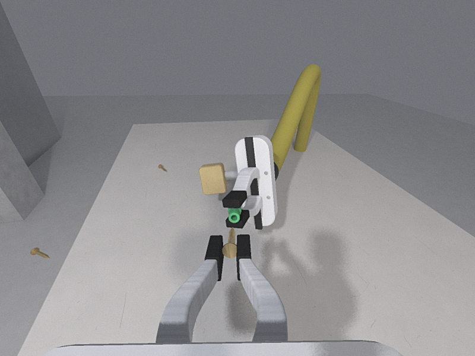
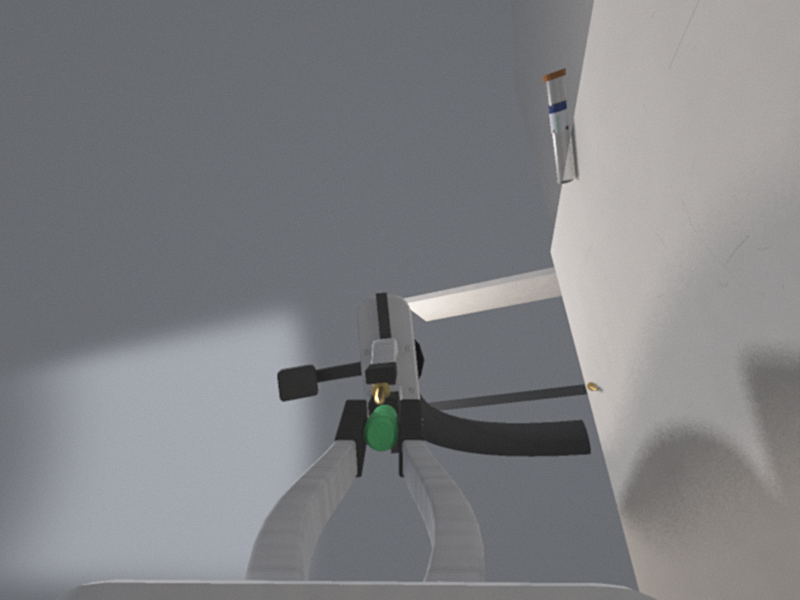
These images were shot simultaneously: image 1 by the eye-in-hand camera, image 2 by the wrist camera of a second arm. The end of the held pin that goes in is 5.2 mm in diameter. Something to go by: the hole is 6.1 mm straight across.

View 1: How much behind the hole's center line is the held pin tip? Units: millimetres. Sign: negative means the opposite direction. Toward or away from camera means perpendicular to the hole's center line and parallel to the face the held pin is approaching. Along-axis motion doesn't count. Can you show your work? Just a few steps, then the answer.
View 1: leading end at [232, 227], hole at [234, 217]
View 2: leading end at [379, 403], hole at [384, 416]
Let g be the gap along the axis, d the offset away from view 1's camera, and s the offset to the right in view 1
s ≈ -0.7 mm
In view 1 it looks 8.1 mm out along the axis: 0.48 g + 0.88 d = 8.1
In view 2 it looks -4.5 mm across the axis (right is positive): 0.91 d + 0.42 s = -4.5
Solving: g = 25.3 mm, d = -4.6 mm
Final answer: -4.6

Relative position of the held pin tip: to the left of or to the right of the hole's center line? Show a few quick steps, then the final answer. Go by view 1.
Leading end at [232, 227], hole at [234, 217]
Gap along the axis ≈ 25.2 mm
Pushed straight in, it lands at [233, 213]
Its miss has a component of 0.7 px to the left
Scale that way ≈ 1.04 px/mm
Offset = 0.7 / 1.04 = 0.7 mm
Final answer: Left
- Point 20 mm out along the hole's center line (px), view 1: [233, 229]
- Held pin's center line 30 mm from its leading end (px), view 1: [230, 248]
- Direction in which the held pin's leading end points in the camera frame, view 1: [0.02, -0.26, 0.97]
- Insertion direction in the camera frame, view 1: [0.01, -0.30, 0.95]
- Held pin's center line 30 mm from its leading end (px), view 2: [380, 391]
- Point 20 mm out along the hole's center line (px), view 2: [387, 405]
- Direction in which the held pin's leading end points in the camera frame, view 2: [0.03, -0.05, -1.00]
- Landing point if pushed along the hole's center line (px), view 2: [374, 417]

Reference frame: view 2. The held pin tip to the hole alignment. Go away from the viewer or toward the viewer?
Toward

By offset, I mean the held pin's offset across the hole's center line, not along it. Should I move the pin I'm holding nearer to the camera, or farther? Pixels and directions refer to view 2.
I should move it nearer.
